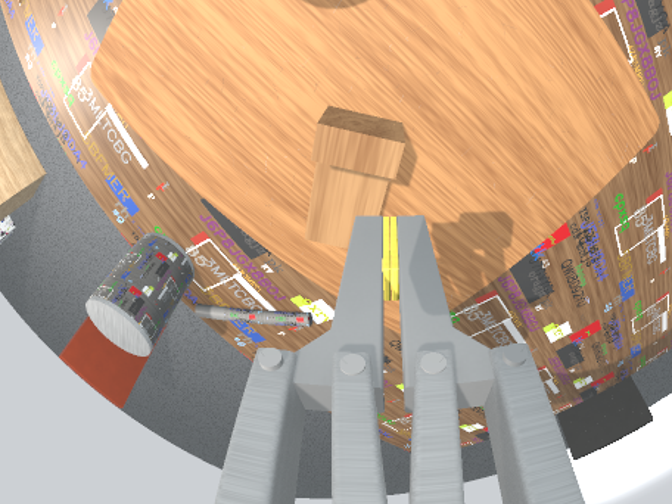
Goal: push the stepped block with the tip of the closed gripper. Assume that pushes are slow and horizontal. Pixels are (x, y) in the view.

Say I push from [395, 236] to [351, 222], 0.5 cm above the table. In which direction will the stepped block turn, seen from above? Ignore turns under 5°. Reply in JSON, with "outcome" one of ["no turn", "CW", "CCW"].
{"outcome": "CW"}
